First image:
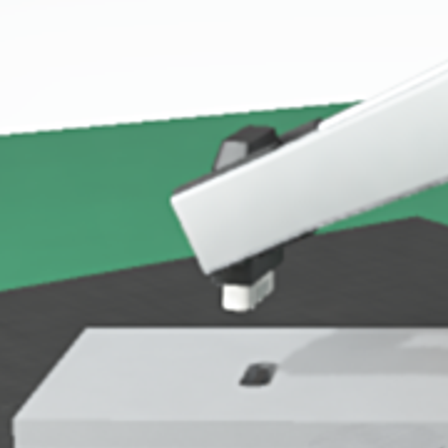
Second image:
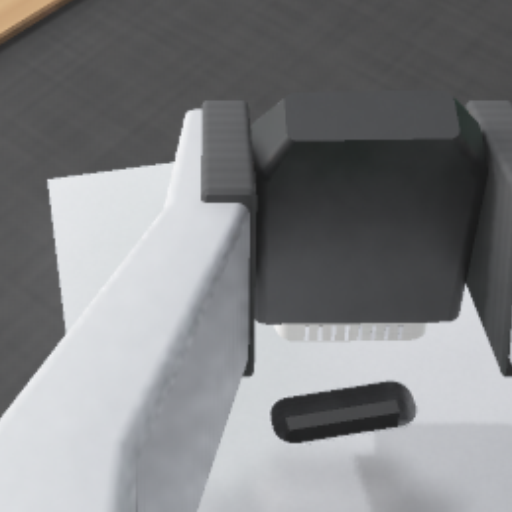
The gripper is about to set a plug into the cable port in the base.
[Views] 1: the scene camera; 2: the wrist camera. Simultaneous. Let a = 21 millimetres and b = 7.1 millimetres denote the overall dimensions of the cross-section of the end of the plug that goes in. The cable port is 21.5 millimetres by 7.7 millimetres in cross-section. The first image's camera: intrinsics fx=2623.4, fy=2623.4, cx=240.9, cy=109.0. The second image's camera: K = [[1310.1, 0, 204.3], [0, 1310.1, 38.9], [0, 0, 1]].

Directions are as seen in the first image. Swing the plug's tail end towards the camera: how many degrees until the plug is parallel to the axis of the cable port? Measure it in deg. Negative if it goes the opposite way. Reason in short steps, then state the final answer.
If it were straight, the plug would be seen about 76° from end-on
It's seen about 74° from end-on
Its tail end leans 76 - 74 = 2° towards the camera, so its leading end points away from the camera
So: -2

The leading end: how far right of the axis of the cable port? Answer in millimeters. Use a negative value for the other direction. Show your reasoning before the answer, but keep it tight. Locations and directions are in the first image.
Leading end at (248, 298), cable port at (259, 374)
Gap along the axis ≈ 19.7 mm
Pushed straight in, it lands at (251, 374)
Its miss has a component of 7.4 px left
Scale that way ≈ 3.98 px/mm
Offset = 7.4 / 3.98 = 1.9 mm
So: -1.9

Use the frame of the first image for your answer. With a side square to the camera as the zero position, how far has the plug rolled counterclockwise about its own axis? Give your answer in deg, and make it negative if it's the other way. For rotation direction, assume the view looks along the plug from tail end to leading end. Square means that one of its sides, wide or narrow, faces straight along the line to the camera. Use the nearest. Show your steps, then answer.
Across its leading end, its midline runs from (234, 296) to (261, 299)
Square to the camera, that would run from (234, 298) to (262, 298)
So it's rolled about 19° clockwise
So: -19

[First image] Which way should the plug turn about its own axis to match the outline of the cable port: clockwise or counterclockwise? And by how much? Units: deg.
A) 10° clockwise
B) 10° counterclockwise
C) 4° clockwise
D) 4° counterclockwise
B
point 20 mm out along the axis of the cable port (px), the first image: (255, 297)
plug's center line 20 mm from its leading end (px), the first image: (248, 220)
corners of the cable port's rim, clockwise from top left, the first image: (250, 362), (280, 362), (267, 387), (237, 386)
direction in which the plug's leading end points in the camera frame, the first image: [0.00, 0.98, 0.21]
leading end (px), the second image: (350, 319)
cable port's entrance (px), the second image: (343, 411)
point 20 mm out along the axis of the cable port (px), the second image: (352, 330)
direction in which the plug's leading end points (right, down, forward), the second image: [0.02, 0.71, 0.70]
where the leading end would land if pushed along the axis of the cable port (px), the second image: (341, 400)

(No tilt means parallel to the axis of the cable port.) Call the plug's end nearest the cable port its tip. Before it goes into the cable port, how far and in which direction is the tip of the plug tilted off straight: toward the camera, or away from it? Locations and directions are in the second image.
3° away from the camera

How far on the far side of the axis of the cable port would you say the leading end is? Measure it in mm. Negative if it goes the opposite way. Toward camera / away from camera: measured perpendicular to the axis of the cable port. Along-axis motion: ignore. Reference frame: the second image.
+1.9

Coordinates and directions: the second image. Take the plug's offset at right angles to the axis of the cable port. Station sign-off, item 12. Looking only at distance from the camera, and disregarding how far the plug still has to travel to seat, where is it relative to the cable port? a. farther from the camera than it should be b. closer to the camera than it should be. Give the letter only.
a
